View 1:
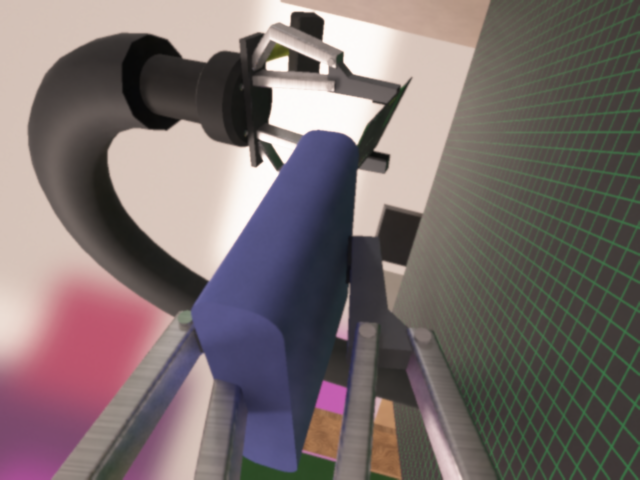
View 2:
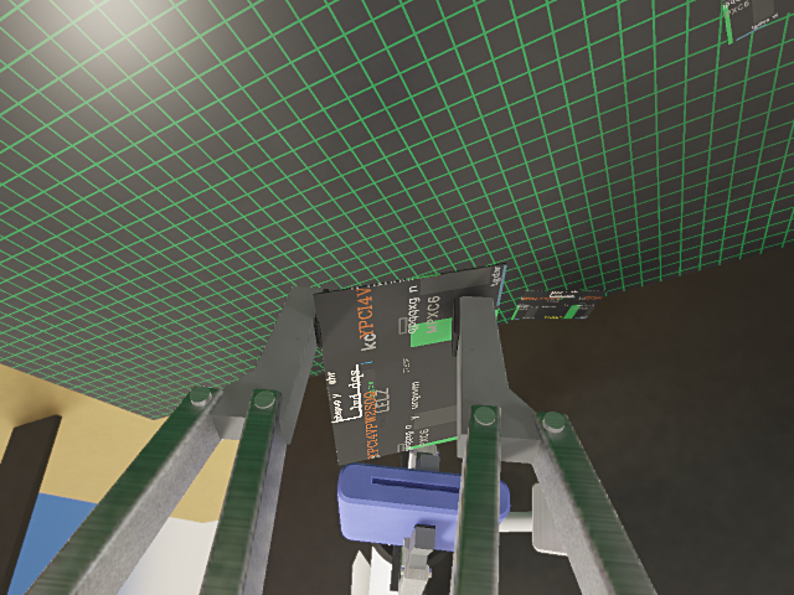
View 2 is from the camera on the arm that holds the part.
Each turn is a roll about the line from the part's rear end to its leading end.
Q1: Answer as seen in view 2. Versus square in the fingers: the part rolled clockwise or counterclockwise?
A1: counterclockwise
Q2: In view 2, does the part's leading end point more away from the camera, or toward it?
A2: away
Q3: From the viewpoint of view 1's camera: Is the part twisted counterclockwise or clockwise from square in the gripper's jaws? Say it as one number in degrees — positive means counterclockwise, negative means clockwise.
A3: -19
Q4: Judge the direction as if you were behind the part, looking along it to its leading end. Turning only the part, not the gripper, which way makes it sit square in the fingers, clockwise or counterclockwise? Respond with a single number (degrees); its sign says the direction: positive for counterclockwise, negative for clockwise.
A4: -19
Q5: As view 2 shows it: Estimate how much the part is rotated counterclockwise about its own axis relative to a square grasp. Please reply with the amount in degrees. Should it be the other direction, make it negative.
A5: 19
